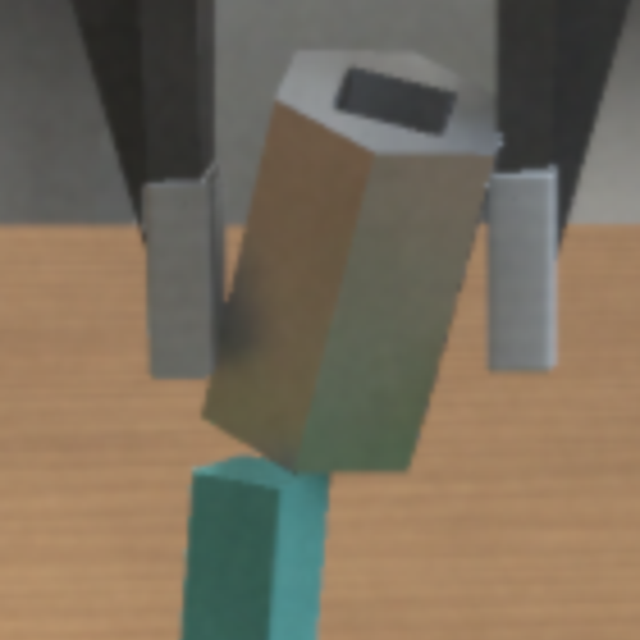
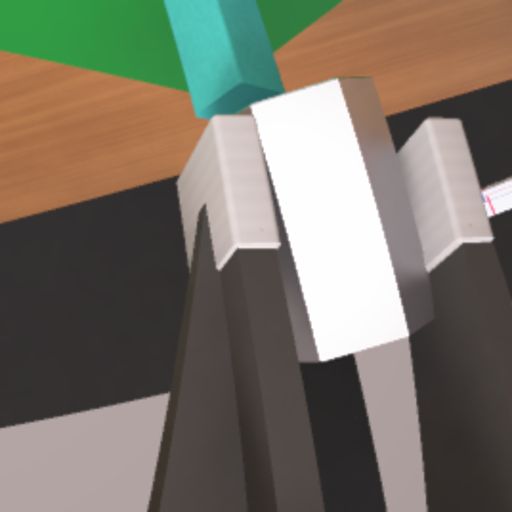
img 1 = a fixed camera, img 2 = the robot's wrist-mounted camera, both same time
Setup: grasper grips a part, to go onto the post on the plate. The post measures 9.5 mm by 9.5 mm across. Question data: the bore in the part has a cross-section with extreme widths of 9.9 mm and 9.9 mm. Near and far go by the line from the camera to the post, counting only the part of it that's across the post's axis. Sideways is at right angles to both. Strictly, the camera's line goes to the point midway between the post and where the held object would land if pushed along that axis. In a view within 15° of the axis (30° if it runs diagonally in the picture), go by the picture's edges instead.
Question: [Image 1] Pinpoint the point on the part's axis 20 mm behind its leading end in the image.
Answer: (363, 223)
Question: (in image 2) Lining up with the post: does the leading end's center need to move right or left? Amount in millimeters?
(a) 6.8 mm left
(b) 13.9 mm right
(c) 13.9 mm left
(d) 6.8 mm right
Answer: a
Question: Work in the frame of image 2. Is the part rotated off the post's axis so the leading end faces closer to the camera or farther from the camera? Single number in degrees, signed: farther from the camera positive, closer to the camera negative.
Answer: -19
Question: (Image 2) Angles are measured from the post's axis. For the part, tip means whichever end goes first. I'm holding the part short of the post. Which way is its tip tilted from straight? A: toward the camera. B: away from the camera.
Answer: A
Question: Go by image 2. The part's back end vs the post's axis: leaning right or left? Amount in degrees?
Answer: 1° right
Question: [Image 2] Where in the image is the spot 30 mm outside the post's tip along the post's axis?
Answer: (296, 317)
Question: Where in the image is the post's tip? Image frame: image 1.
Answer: (261, 471)
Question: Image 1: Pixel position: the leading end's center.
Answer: (313, 419)
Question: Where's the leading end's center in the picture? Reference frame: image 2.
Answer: (292, 100)
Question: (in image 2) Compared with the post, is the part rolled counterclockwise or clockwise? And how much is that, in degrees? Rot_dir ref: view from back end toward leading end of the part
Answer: 22° counterclockwise
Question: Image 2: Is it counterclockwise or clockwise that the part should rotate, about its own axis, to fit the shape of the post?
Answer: clockwise
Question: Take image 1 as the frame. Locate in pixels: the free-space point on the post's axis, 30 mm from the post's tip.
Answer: (288, 134)
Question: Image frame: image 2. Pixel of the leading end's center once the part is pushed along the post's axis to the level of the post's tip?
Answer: (284, 76)
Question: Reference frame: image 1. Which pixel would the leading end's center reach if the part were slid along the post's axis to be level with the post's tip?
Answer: (310, 457)
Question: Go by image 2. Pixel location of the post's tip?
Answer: (241, 105)
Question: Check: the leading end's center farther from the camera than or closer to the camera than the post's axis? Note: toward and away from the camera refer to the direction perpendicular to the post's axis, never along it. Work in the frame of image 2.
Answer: closer
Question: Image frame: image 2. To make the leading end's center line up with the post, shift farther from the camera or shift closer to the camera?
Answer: farther
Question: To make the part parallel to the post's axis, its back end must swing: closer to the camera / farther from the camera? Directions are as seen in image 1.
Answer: farther
